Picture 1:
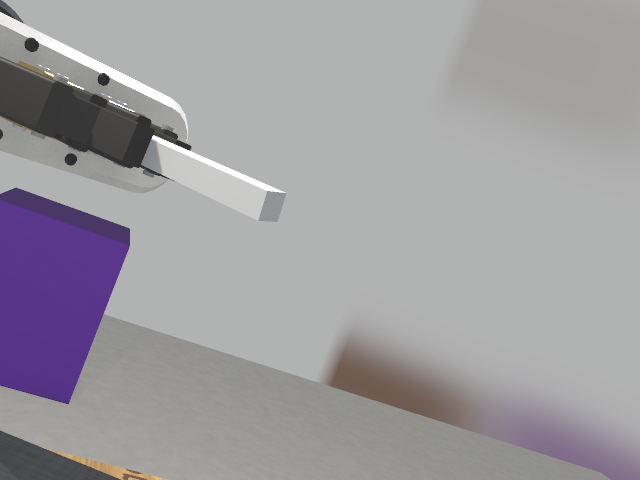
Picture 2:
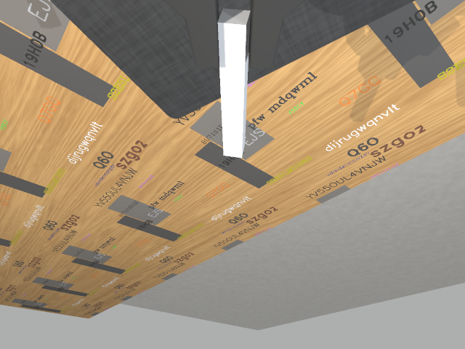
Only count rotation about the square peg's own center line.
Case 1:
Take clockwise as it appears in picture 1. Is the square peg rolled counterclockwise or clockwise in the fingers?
Counterclockwise

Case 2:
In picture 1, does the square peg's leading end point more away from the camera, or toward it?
Toward

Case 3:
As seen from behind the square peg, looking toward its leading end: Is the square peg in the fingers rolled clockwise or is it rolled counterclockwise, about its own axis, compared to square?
Clockwise

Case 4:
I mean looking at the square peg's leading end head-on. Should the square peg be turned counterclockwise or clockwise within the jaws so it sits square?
Clockwise

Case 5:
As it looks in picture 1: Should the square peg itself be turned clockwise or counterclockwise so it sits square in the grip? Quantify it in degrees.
Clockwise, 10°
